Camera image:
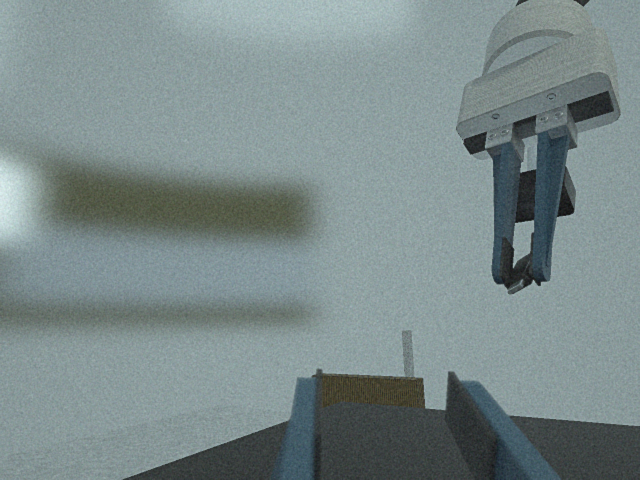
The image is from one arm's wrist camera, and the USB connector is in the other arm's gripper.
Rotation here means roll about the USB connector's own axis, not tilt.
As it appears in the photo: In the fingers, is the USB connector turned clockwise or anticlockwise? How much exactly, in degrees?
Anticlockwise, 26°
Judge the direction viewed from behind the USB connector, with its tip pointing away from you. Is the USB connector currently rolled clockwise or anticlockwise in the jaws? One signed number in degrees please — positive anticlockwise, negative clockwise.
-26
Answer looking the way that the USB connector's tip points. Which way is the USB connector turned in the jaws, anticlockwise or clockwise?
Clockwise
